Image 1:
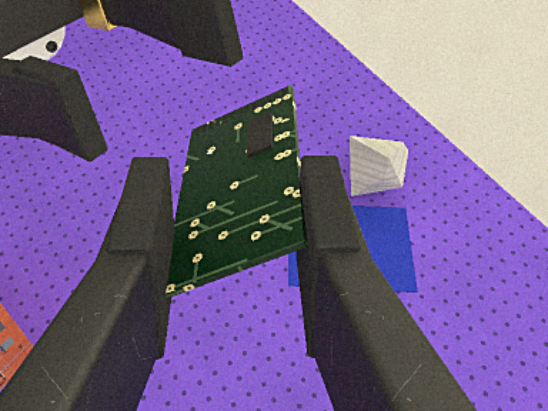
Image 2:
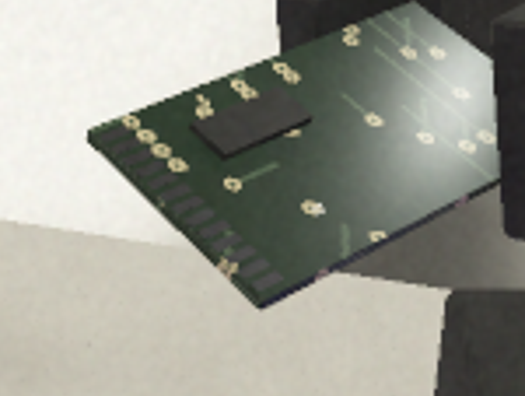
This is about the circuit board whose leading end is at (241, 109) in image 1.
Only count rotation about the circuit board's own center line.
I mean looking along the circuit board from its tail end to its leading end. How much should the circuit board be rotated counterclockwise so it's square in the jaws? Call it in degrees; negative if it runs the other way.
-28
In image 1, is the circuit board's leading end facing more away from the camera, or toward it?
away
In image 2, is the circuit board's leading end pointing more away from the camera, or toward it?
toward
